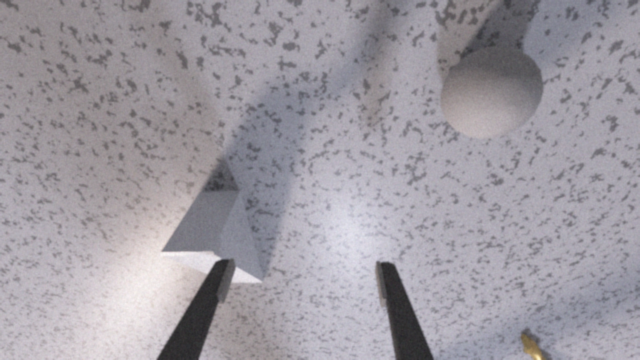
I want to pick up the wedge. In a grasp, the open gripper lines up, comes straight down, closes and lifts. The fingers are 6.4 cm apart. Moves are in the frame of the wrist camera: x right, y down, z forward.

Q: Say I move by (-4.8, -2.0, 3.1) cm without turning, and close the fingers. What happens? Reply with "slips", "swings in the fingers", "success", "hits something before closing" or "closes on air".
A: success

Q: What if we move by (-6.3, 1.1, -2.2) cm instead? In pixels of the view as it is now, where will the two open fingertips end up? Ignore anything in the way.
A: (54, 309) and (219, 312)

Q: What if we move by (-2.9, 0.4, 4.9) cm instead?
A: (212, 245) and (313, 247)
